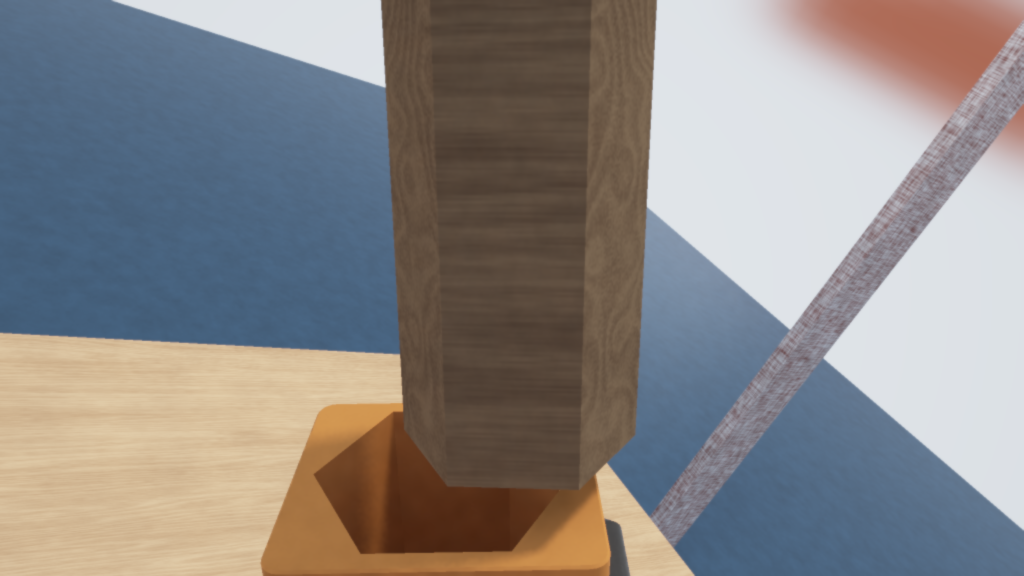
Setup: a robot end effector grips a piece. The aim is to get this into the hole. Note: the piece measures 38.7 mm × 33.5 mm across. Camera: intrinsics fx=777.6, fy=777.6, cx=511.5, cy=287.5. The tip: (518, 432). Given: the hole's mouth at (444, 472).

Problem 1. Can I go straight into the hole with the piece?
Not yet. Tilt the piece's back end 5° toward the camera, pivoting on its tip. Roll it 4° counterclockwise, as seen from its back end. Shift the piece 12.7 mm left. Then push it straight in.
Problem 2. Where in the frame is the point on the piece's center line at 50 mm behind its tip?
(517, 128)
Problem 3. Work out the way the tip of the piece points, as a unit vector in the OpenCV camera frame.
[0.01, 0.95, 0.31]
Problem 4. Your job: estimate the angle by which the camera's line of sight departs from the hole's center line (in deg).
53°
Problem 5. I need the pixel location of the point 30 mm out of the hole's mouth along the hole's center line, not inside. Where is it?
(436, 313)
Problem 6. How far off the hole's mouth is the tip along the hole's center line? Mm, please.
7.8 mm
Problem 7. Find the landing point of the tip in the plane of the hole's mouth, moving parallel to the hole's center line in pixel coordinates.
(518, 470)
